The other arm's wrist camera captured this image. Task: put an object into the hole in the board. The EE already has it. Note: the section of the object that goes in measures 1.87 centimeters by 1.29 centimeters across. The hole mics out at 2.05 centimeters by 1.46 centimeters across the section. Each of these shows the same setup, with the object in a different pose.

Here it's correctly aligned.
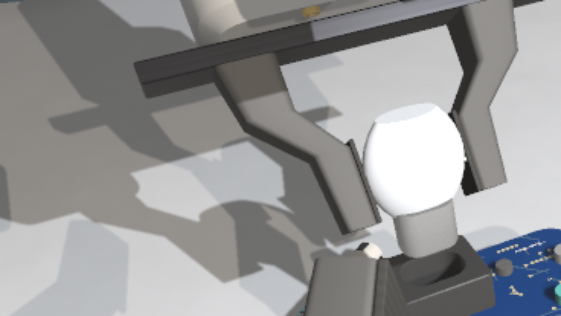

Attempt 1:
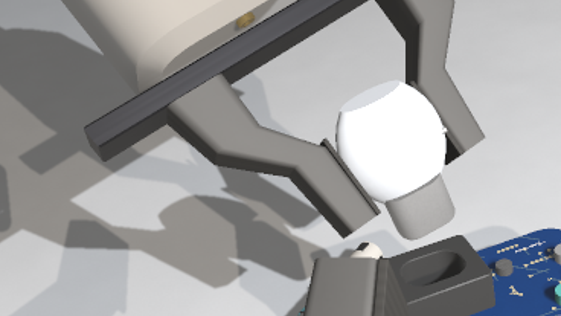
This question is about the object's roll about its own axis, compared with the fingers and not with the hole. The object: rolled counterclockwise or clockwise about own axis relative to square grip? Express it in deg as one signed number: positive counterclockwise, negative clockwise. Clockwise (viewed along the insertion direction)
-12
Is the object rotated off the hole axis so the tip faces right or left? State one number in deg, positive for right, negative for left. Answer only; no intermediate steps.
12
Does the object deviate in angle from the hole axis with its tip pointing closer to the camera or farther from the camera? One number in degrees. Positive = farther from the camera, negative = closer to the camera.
3
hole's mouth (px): (433, 267)

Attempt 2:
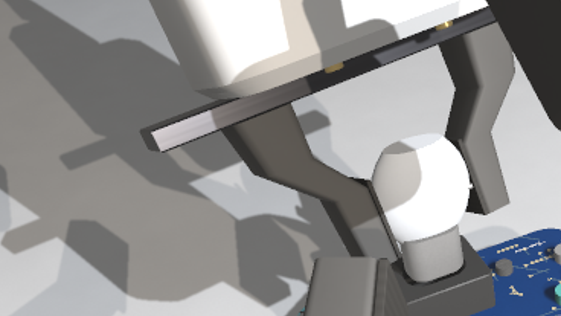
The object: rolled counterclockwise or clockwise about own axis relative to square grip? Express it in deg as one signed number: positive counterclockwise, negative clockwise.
-10
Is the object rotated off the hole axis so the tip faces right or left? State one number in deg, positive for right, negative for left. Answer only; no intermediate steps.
0
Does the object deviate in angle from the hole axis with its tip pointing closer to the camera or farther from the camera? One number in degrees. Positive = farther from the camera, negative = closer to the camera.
0
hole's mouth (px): (433, 267)

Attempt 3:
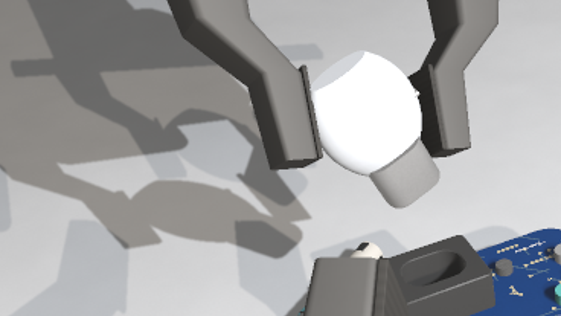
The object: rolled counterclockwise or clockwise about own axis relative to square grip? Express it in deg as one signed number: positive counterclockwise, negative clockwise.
-1
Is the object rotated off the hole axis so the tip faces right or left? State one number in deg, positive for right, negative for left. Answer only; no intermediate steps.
19
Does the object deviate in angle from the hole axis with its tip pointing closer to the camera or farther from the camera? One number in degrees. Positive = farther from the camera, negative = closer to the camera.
7
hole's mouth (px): (433, 267)

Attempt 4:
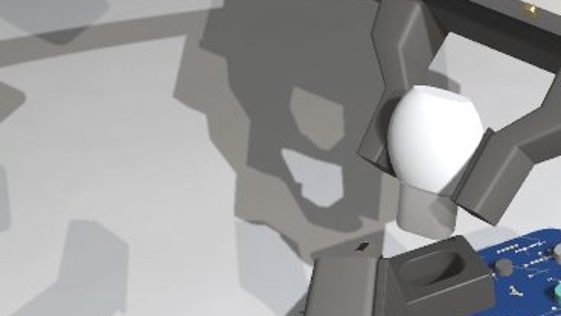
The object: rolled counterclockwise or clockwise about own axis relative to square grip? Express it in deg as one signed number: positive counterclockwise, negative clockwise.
18
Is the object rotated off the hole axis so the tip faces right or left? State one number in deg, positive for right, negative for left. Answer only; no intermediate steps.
-15
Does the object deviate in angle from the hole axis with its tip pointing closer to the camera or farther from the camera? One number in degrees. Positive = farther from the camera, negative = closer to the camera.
-6
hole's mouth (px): (433, 267)

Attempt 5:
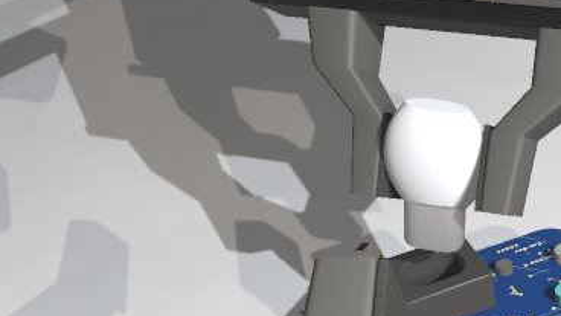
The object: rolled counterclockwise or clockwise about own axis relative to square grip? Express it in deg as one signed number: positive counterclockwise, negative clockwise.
11
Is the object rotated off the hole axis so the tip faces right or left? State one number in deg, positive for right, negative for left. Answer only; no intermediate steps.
-9
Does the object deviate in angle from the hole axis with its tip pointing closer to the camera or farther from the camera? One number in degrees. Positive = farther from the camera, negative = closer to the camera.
-2
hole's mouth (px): (433, 267)

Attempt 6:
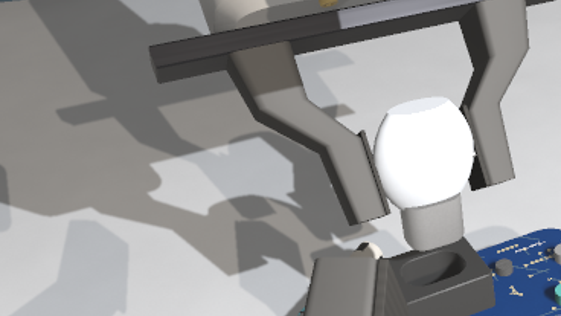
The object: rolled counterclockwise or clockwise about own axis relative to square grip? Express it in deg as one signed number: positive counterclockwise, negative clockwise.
0
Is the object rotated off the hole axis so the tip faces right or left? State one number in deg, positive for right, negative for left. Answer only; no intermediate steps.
-2
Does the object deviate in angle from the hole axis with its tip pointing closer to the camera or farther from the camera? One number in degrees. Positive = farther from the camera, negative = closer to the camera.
0
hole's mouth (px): (433, 267)

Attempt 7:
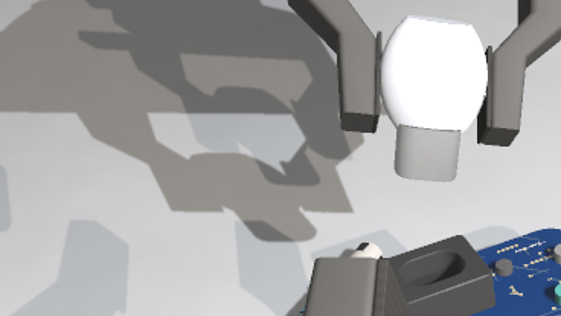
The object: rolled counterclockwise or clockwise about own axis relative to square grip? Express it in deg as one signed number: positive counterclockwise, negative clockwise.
0
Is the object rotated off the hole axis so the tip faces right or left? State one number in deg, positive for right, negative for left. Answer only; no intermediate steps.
-14
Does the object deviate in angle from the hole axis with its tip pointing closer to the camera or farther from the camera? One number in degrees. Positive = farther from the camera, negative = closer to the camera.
-12
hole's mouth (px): (433, 267)
